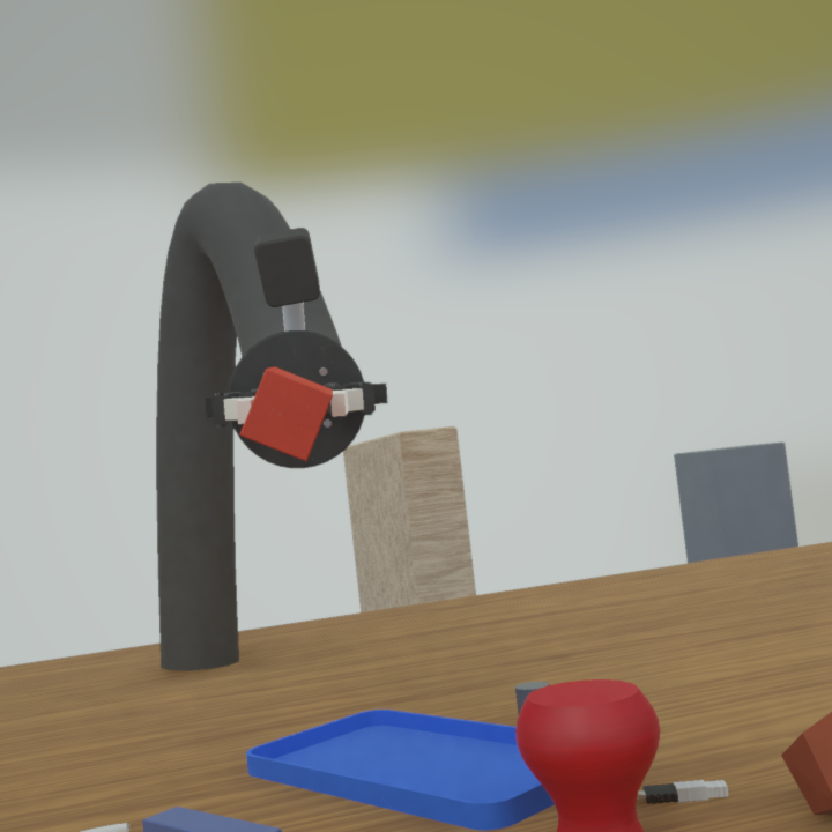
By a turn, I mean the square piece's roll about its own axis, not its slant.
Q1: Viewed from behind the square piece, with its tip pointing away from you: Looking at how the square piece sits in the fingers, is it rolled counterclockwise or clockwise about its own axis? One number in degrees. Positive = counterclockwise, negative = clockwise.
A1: 26
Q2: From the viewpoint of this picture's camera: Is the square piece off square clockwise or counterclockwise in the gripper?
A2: Clockwise
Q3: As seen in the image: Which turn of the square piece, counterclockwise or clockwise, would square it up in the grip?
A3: Counterclockwise
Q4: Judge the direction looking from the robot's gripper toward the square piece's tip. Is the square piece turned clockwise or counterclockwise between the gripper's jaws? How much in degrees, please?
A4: Counterclockwise, 26°
